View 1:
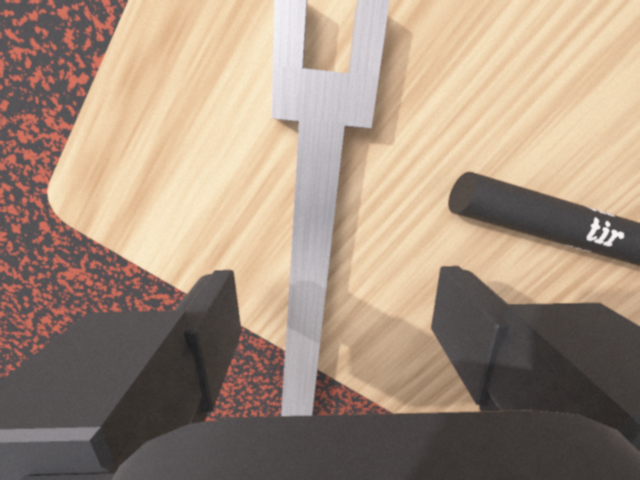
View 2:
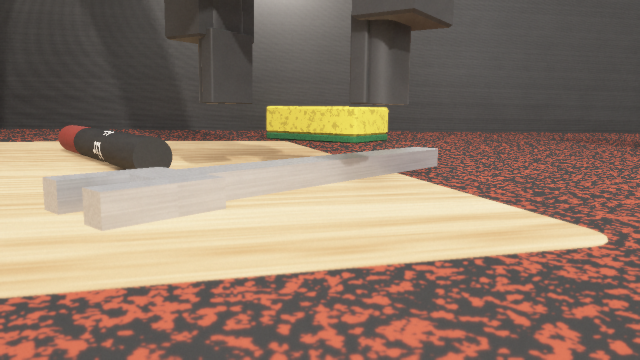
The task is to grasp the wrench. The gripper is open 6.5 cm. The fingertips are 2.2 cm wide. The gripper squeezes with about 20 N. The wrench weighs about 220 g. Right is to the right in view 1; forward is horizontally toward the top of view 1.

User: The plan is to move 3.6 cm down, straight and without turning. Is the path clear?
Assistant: No

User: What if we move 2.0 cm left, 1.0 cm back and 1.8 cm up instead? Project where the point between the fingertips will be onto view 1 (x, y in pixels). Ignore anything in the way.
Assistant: (269, 367)

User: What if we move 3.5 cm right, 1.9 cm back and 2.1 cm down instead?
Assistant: (415, 310)
